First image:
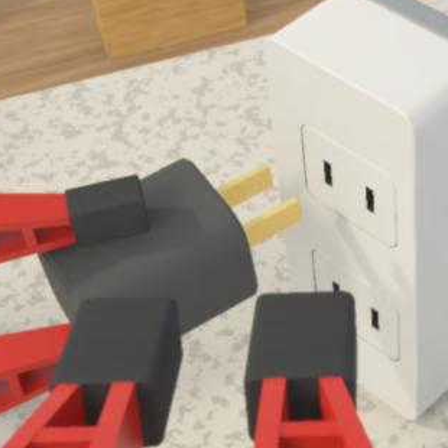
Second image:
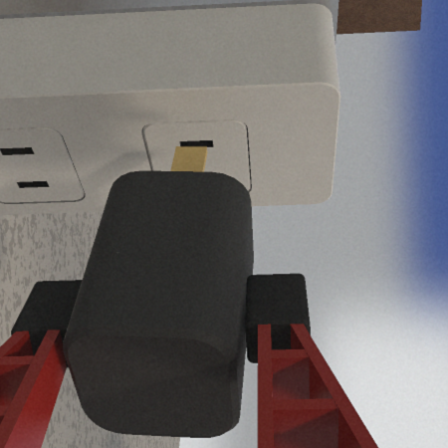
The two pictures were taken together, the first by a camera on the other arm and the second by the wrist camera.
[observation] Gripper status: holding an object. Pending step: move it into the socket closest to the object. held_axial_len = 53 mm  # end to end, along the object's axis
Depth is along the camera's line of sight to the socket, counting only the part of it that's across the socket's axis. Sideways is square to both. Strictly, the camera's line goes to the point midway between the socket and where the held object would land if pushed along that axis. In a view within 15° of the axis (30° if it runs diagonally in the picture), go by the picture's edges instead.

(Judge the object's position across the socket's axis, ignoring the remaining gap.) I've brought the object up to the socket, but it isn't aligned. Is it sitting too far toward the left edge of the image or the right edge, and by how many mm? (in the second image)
The left edge, 1.0 mm
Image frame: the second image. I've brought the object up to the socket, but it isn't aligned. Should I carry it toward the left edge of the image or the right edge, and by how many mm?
The right edge, 1.0 mm
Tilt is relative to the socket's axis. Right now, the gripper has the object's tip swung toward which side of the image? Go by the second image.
Right
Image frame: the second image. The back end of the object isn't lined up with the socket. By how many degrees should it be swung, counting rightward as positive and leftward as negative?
+6°
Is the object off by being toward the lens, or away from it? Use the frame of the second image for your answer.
Toward the lens, 9.6 mm.
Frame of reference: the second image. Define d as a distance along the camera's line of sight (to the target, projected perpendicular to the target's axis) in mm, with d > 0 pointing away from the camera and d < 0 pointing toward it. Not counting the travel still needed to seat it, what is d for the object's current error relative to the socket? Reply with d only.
-9.6
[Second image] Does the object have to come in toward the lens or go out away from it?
out
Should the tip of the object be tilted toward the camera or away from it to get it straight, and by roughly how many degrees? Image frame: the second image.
Toward the camera, 13°
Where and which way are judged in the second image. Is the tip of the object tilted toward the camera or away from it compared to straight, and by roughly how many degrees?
Away from the camera, 13°
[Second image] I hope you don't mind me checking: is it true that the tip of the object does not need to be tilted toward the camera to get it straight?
No
